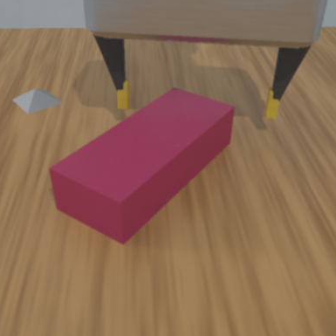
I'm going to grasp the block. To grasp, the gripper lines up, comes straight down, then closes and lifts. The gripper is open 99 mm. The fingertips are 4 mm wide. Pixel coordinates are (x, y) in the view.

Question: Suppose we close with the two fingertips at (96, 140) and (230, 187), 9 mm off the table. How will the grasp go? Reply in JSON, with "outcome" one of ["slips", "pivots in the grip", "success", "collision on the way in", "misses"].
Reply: {"outcome": "success"}
